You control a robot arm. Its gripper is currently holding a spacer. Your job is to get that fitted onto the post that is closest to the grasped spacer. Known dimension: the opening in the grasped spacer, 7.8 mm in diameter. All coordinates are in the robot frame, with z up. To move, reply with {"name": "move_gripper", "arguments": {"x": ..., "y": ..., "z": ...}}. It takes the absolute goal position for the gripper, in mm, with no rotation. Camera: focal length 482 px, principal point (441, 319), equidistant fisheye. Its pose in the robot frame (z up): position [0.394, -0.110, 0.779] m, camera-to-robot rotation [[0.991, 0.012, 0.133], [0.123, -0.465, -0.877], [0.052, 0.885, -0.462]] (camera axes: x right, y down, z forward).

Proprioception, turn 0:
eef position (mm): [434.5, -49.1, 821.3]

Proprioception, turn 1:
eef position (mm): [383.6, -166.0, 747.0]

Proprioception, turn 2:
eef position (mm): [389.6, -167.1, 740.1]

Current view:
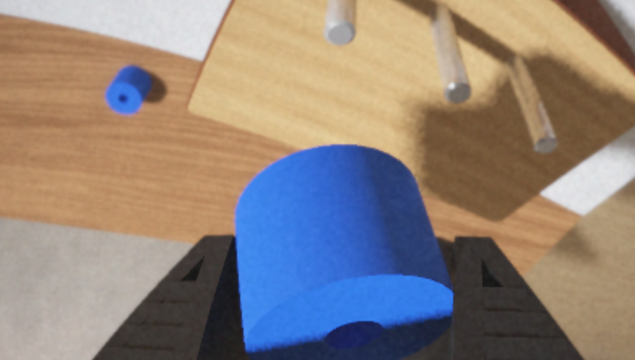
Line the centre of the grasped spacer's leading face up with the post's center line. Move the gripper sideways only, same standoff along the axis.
{"name": "move_gripper", "arguments": {"x": 390.8, "y": -164.4, "z": 740.1}}
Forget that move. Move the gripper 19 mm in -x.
{"name": "move_gripper", "arguments": {"x": 370.6, "y": -167.1, "z": 740.1}}
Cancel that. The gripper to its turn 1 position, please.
{"name": "move_gripper", "arguments": {"x": 383.6, "y": -166.0, "z": 747.0}}
